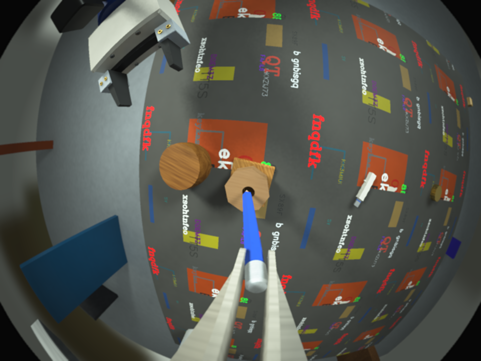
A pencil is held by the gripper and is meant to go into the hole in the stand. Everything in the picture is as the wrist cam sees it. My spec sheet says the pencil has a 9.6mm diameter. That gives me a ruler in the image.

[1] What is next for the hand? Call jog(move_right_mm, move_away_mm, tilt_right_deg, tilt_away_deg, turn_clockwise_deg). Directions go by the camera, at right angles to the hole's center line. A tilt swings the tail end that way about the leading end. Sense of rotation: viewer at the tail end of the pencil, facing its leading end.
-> jog(2.4, 2.6, -8, 3, 0)
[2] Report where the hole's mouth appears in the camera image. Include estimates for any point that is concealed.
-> (248, 192)
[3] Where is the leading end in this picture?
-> (246, 190)
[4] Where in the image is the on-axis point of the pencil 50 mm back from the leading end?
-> (248, 209)
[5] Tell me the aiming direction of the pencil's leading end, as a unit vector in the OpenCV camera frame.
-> [0.00, -0.24, 0.97]
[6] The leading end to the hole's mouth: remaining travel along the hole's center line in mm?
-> Unclear from this far: about 0 to 19 mm. A closer look would help.
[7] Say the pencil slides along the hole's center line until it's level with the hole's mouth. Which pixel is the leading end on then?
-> (246, 189)
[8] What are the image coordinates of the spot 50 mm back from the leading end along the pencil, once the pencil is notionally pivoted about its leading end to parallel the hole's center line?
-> (239, 209)
